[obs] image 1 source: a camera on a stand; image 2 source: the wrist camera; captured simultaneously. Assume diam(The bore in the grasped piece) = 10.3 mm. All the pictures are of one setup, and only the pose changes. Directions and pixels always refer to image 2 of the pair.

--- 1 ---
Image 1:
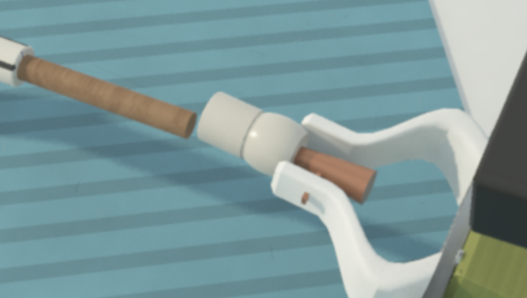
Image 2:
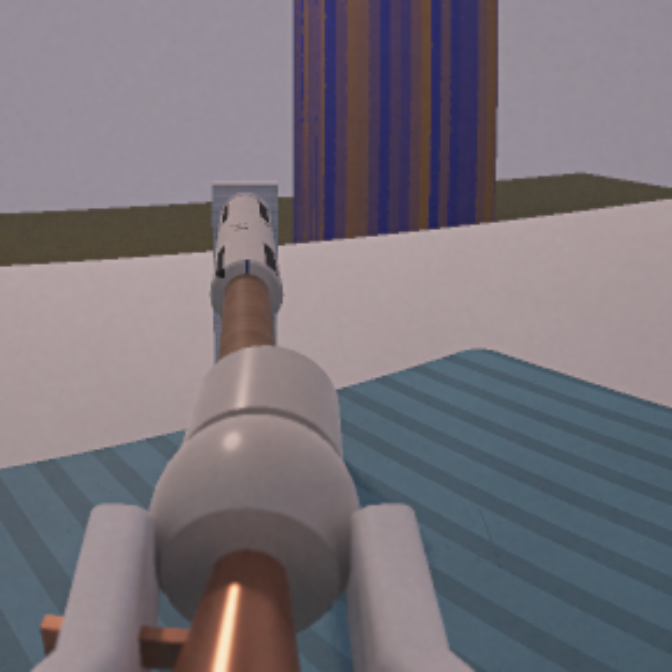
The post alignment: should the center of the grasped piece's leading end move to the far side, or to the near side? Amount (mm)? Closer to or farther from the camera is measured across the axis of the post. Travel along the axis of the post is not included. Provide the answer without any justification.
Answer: Far side, 6.1 mm
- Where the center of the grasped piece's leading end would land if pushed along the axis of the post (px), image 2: (265, 390)

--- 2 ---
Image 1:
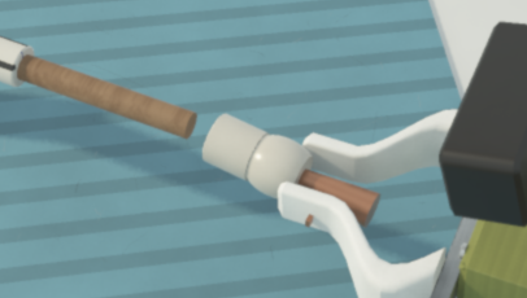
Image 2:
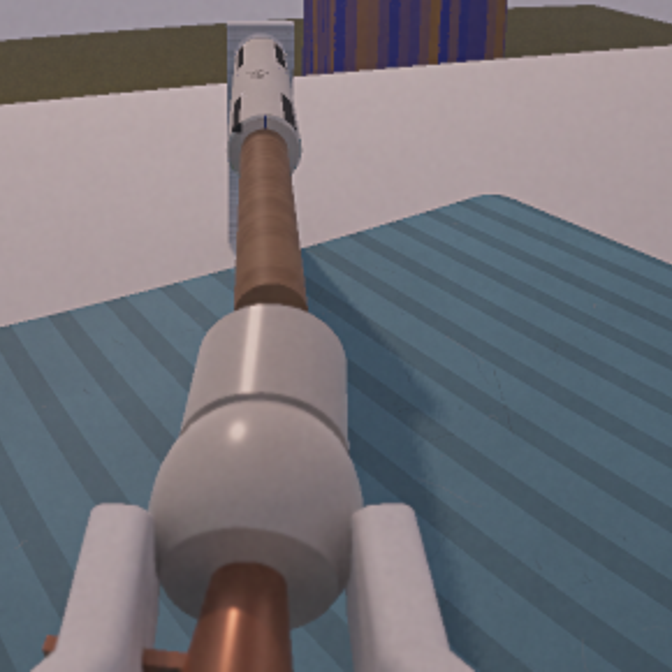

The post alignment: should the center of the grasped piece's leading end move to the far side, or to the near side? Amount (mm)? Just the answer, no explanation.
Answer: Near side, 1.5 mm
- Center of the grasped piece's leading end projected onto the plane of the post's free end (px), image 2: (270, 326)

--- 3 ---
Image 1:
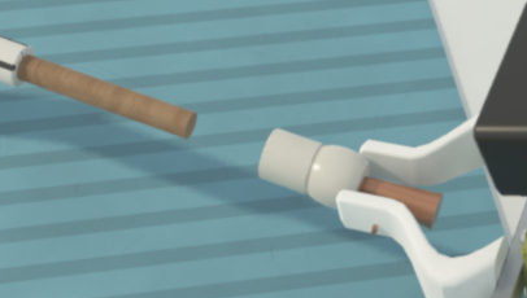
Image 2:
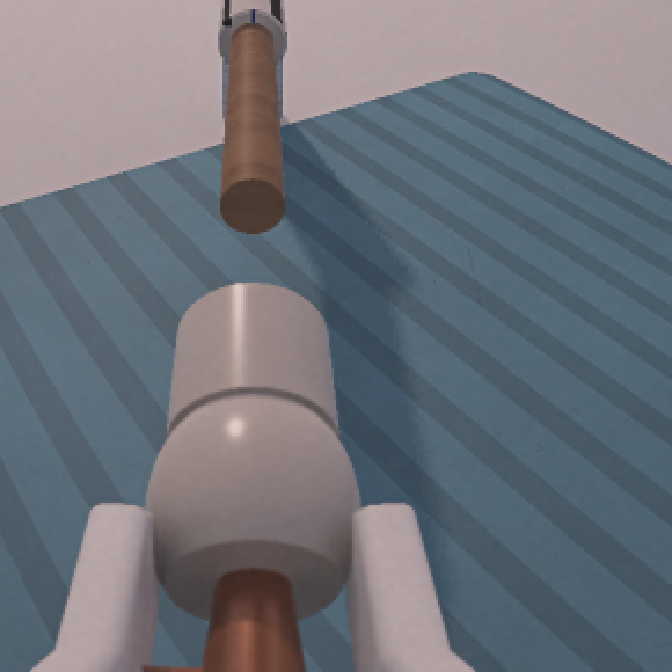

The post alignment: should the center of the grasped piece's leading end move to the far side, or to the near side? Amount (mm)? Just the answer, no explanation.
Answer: 0.0 mm
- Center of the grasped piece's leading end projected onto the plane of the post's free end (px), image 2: (252, 207)

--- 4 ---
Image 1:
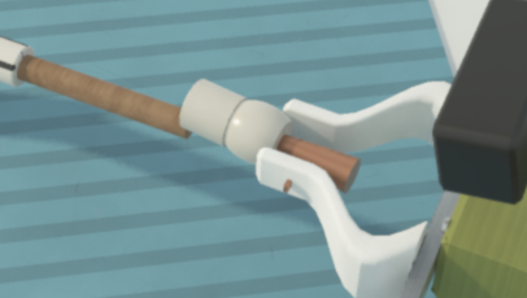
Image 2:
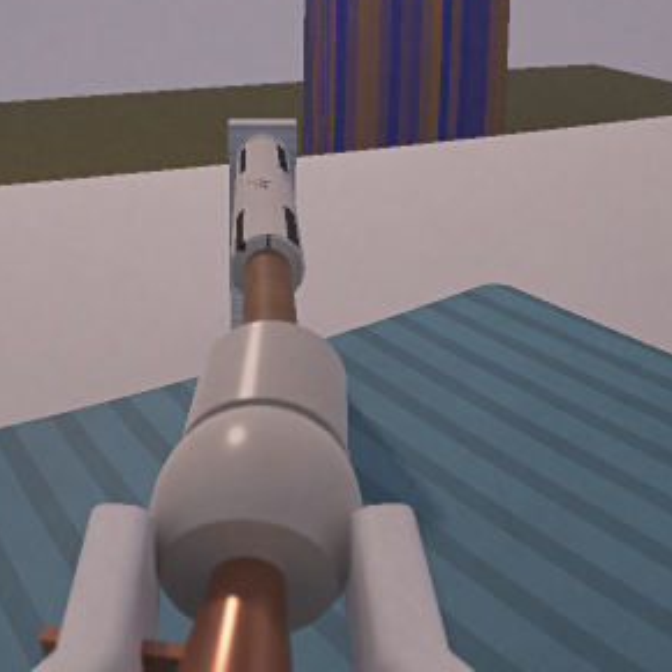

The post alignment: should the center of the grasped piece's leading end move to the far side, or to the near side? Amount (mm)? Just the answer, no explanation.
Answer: Far side, 13.0 mm
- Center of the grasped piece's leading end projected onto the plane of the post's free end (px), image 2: (273, 377)

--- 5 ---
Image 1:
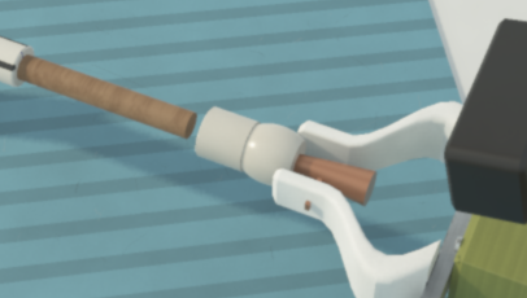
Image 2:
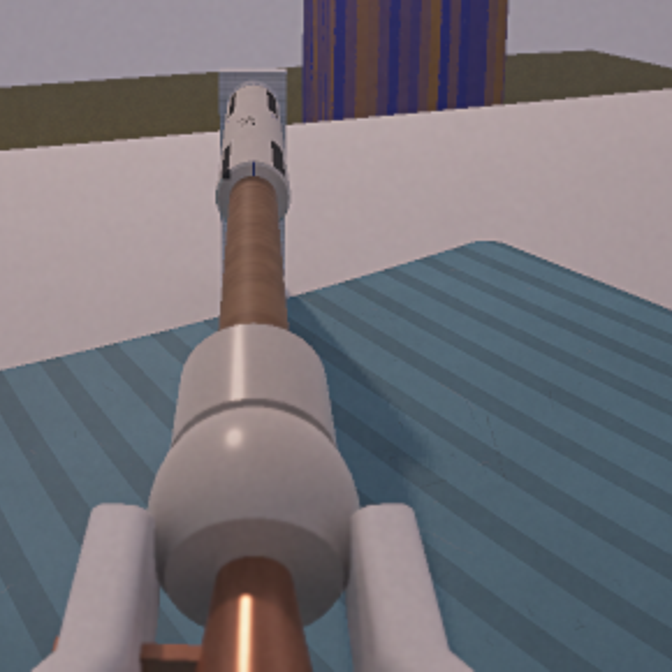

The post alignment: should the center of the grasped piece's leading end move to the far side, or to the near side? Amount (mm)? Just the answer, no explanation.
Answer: 0.0 mm
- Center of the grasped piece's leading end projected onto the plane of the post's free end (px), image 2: (253, 362)

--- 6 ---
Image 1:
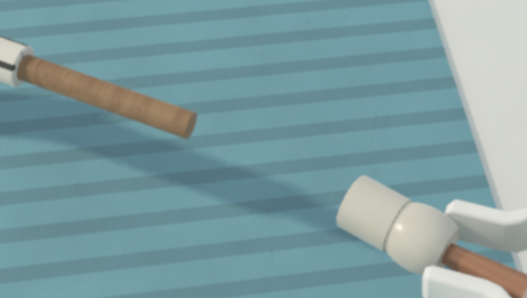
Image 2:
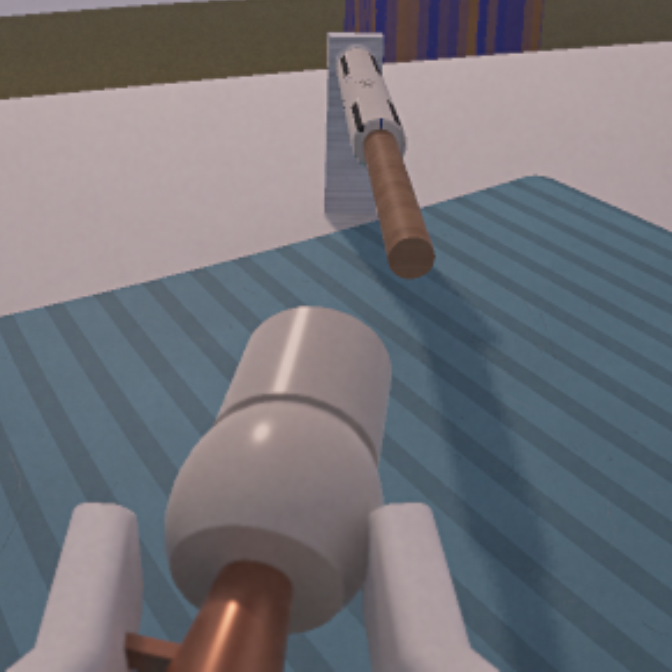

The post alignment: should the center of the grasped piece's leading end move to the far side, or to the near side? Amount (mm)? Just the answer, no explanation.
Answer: Far side, 24.1 mm
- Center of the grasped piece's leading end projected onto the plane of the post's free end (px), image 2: (308, 164)
